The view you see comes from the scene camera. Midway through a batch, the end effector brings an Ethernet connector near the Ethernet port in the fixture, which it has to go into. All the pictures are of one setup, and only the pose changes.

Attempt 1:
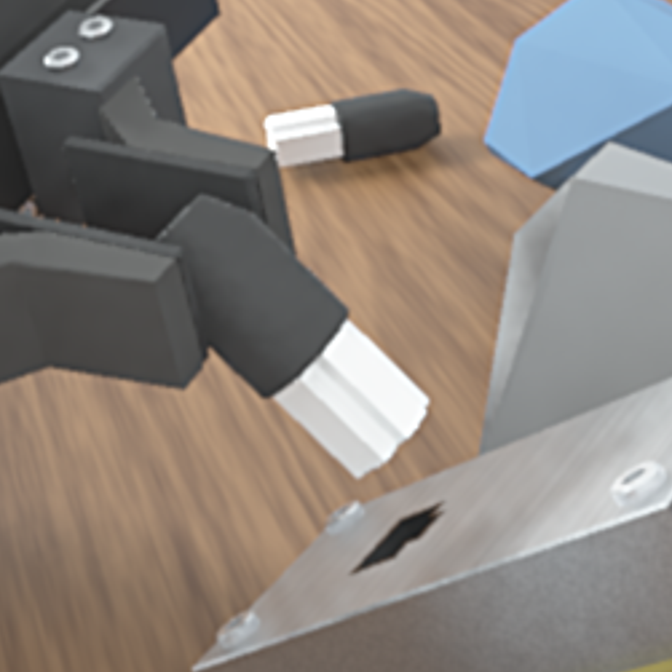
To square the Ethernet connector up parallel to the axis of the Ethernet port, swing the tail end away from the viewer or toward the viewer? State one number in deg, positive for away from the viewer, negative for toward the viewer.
0

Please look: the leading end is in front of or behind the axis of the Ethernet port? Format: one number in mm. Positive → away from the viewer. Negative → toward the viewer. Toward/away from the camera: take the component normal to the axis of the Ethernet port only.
1.4
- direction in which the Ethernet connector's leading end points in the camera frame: [0.71, 0.69, 0.15]

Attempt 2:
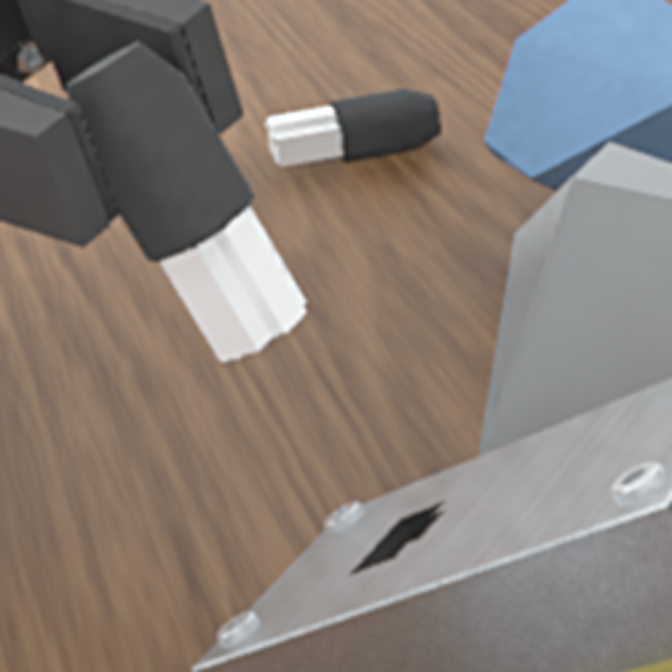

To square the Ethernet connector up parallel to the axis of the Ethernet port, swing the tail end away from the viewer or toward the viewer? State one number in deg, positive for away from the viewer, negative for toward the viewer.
8

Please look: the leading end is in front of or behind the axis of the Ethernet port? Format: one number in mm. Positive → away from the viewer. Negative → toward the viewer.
3.5
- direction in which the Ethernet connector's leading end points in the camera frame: [0.49, 0.83, 0.27]
